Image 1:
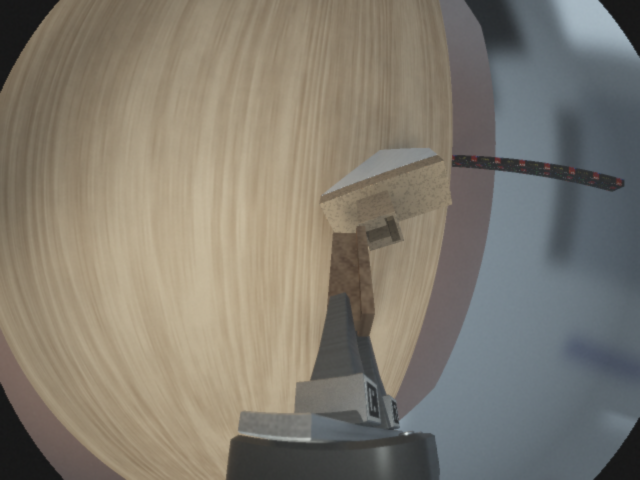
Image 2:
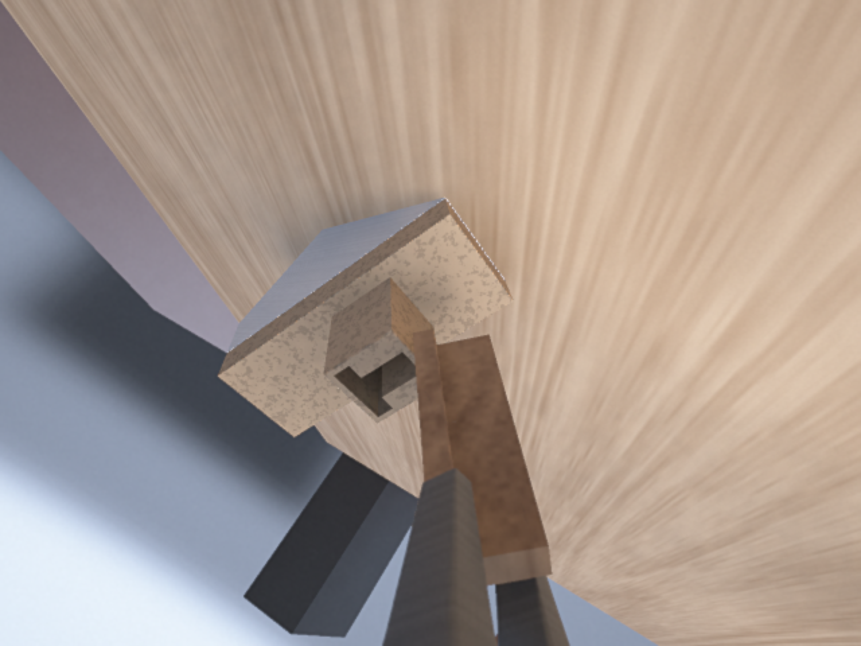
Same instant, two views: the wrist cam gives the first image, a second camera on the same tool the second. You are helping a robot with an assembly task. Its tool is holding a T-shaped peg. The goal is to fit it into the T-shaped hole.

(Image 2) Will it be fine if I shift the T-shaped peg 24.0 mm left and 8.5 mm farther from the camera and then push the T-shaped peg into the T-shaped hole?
Not yet. Roll the T-shaped peg 24° counterclockwise, as seen from its tail end. Then make that move, and guide it straight in.
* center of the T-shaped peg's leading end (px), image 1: (348, 238)
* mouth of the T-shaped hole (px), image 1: (382, 232)
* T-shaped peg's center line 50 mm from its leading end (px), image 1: (349, 290)
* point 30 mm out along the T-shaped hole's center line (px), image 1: (387, 260)
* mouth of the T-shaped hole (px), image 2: (384, 380)
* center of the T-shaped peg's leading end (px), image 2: (455, 354)
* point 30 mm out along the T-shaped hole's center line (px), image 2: (384, 446)
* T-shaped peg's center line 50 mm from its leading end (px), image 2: (478, 478)
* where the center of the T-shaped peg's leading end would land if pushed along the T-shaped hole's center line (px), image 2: (455, 352)
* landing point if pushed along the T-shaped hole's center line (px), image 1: (348, 237)
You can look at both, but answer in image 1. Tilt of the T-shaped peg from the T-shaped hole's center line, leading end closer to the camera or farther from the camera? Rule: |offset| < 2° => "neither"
neither
